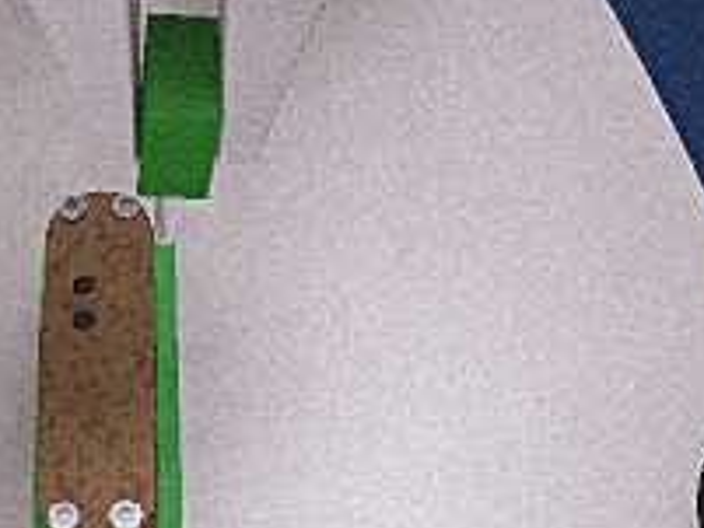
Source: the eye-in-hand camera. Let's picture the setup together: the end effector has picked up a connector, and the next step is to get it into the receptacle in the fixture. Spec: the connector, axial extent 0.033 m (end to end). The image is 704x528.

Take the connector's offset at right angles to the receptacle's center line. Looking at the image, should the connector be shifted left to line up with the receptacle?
Yes
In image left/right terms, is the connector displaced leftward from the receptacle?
No
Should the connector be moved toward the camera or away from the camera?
away from the camera
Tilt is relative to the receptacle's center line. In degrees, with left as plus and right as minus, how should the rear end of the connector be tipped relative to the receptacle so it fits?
+5°
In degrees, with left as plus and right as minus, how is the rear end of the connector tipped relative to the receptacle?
-5°
